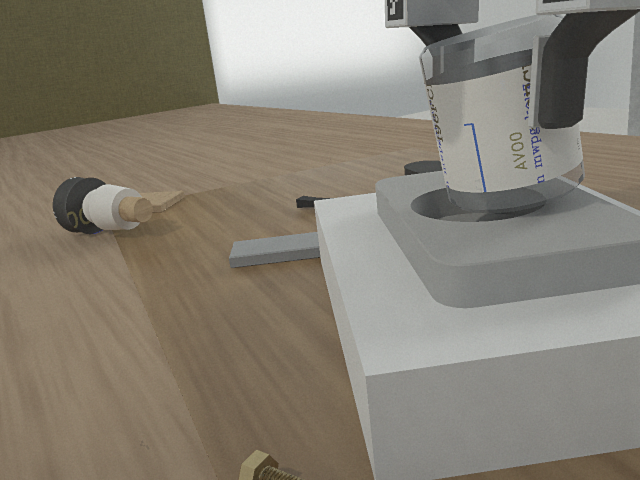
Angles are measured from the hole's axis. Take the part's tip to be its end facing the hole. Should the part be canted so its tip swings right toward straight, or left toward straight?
Left
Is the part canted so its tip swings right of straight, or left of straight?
Right
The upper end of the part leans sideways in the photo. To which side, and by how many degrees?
Left, 9°
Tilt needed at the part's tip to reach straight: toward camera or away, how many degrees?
Toward, 3°
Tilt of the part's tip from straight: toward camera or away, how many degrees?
Away, 3°
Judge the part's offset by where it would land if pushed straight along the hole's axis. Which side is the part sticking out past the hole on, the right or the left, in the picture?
right
